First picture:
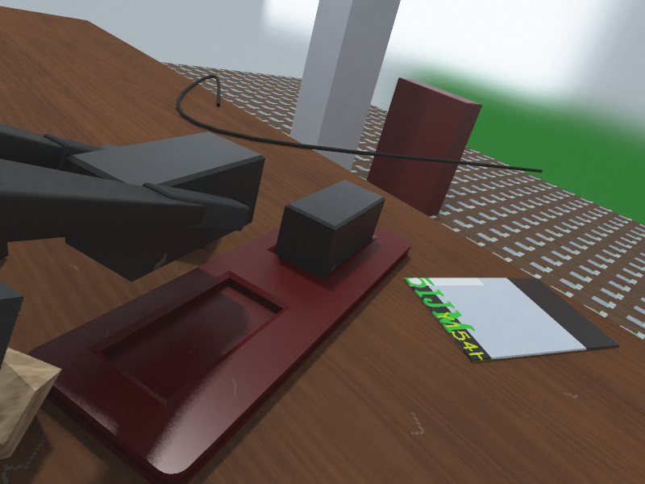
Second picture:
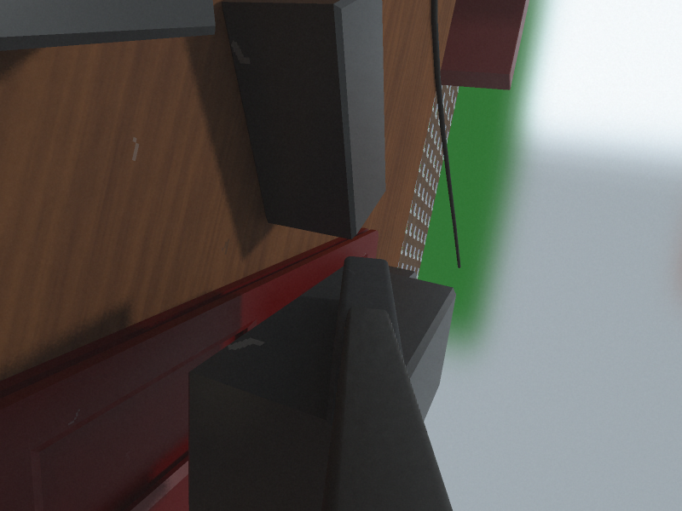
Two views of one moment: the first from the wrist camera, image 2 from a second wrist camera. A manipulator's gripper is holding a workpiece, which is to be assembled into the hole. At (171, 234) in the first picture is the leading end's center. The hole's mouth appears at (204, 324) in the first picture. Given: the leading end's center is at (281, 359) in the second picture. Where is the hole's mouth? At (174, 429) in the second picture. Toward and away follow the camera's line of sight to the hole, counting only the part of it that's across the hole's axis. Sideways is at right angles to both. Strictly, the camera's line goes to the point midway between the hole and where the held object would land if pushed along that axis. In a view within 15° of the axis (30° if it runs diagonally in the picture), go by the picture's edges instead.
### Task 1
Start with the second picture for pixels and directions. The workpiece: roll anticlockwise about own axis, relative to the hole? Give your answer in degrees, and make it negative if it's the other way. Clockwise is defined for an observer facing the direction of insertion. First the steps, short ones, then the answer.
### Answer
Across its leading end, its midline runs from (278, 408) to (285, 305)
Matched to the hole, that would run from (277, 410) to (286, 305)
So it's rolled about 3° anticlockwise
Answer: 3

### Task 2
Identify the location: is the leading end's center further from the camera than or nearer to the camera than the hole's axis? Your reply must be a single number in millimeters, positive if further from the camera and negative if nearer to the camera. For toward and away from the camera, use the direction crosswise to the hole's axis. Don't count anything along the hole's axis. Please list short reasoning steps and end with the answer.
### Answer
The second picture: leading end at (281, 359), hole at (174, 429)
The first picture: leading end at (171, 234), hole at (204, 324)
Let g be the gap along the axis, d the offset away from the second picture's camera, and s the offset downward in the second picture
s ≈ -17.9 mm
In the second picture it looks 11.4 mm out along the axis: 0.84 g + 0.53 d + 0.05 s = 11.4
In the first picture it looks -13.5 mm across the axis (right is positive): 0.96 d + 0.27 s = -13.5
Solving: g = 20.3 mm, d = -9.0 mm
Answer: -9.0

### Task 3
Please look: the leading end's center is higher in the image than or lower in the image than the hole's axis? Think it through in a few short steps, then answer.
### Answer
Leading end at (281, 359), hole at (174, 429)
Gap along the axis ≈ 20.4 mm
Pushed straight in, it lands at (189, 330)
Its miss has a component of 98.1 px toward the top of the picture
Scale that way ≈ 5.48 px/mm
Offset = 98.1 / 5.48 = 17.9 mm
Answer: higher
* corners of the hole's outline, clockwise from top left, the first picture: (99, 348), (229, 274), (284, 305), (166, 396)
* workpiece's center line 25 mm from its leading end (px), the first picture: (180, 155)
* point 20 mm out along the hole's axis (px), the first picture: (212, 268)
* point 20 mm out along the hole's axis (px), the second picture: (261, 464)
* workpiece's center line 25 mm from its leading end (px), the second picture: (417, 402)
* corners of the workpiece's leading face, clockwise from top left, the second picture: (188, 372), (341, 267), (332, 352), (188, 503)
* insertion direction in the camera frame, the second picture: [-0.92, -0.20, 0.34]
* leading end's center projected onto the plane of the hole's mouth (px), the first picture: (165, 289)

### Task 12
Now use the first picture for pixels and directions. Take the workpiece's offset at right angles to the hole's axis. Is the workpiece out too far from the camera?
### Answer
Yes

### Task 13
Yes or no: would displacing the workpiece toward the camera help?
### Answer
Yes
